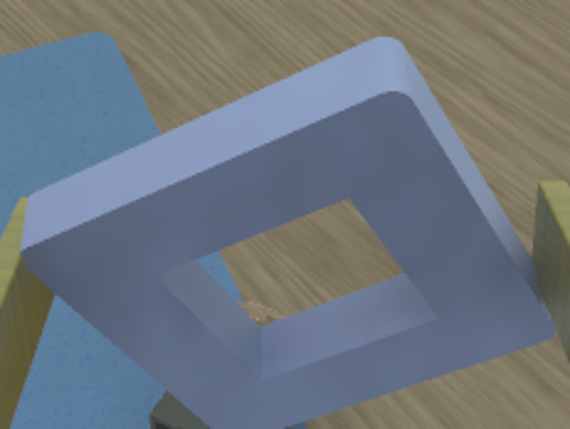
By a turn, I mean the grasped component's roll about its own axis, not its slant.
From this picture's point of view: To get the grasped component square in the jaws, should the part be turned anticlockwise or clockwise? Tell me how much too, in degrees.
27.4 deg clockwise
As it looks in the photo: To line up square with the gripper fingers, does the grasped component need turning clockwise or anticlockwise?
Clockwise
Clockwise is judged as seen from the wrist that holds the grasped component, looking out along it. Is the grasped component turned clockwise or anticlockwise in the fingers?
Anticlockwise
